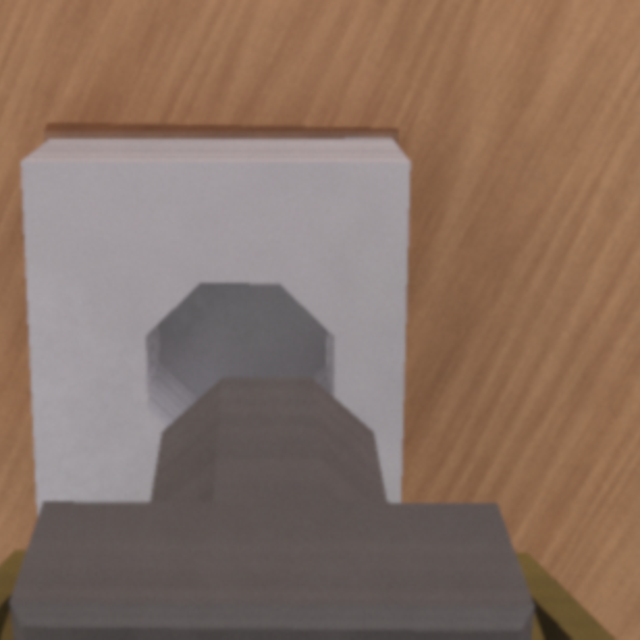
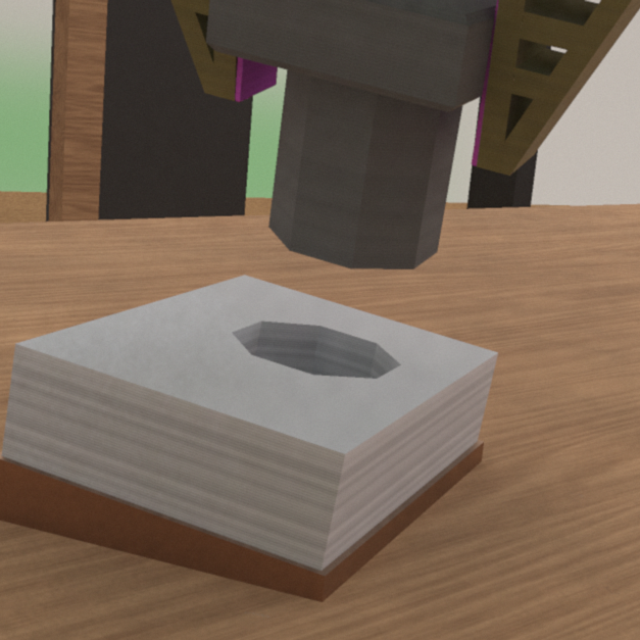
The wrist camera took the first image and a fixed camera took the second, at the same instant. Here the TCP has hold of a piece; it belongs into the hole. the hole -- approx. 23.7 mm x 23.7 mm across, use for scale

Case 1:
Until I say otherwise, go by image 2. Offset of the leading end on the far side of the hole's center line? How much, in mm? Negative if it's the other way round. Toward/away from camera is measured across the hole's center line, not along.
-4

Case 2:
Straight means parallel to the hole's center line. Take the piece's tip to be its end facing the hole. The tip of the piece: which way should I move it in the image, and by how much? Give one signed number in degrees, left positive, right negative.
3°

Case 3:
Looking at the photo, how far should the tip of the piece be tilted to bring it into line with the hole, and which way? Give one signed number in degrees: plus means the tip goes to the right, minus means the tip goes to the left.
-3°

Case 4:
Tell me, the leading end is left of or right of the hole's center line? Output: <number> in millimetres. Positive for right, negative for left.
2

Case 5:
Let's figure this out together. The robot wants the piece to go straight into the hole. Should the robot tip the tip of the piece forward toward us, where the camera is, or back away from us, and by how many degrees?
Forward toward us, 7 degrees.

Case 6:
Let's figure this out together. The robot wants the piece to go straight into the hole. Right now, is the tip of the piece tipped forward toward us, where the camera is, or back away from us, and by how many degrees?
Back away from us, 7 degrees.
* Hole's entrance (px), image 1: [240, 373]
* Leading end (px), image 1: [267, 469]
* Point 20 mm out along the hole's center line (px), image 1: [235, 453]
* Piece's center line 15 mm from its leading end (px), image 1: [269, 574]
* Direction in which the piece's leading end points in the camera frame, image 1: [0.03, -0.30, 0.95]
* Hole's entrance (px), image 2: [317, 348]
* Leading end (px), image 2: [353, 239]
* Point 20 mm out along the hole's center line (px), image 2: [342, 219]
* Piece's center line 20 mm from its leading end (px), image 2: [373, 102]
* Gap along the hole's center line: 18 mm
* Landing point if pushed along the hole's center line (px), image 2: [330, 358]
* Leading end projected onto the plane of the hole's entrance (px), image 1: [266, 393]
